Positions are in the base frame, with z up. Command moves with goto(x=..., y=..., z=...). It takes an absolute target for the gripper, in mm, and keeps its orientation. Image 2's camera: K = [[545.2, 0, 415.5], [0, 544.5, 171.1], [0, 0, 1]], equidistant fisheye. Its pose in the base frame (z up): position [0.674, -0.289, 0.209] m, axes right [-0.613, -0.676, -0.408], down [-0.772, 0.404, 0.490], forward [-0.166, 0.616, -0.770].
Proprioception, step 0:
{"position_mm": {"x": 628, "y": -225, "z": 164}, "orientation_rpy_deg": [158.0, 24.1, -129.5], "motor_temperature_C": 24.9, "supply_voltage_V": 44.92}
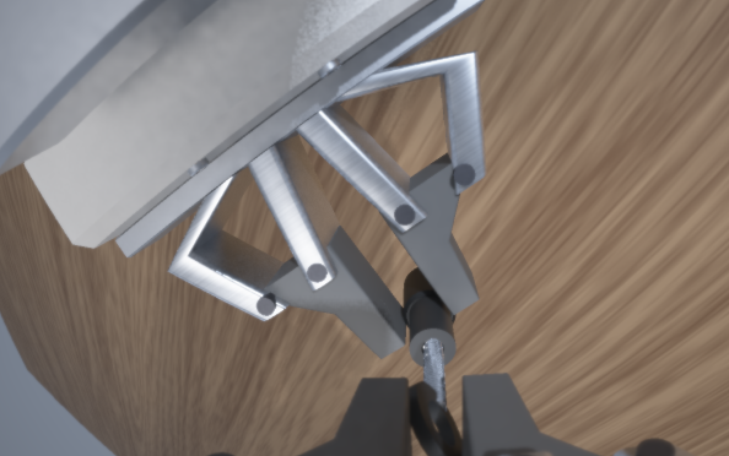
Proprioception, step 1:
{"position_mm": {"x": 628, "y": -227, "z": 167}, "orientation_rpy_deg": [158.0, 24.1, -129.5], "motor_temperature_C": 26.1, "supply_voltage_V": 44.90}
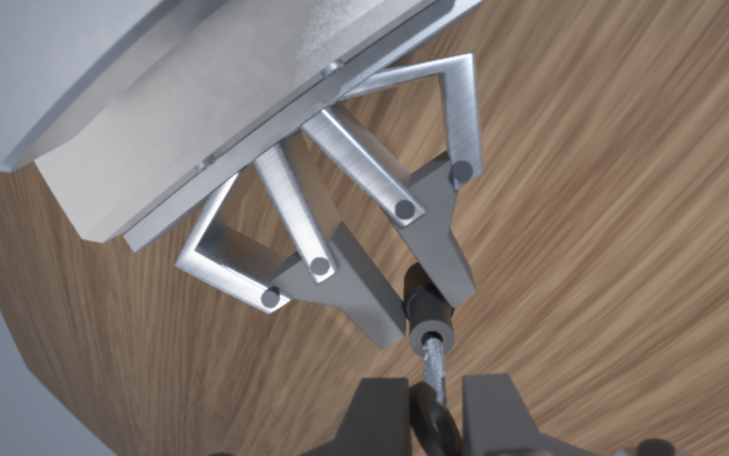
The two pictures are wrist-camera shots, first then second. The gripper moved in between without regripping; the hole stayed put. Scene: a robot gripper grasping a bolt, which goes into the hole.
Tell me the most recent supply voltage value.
44.90 V
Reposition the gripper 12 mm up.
goto(x=628, y=-227, z=179)
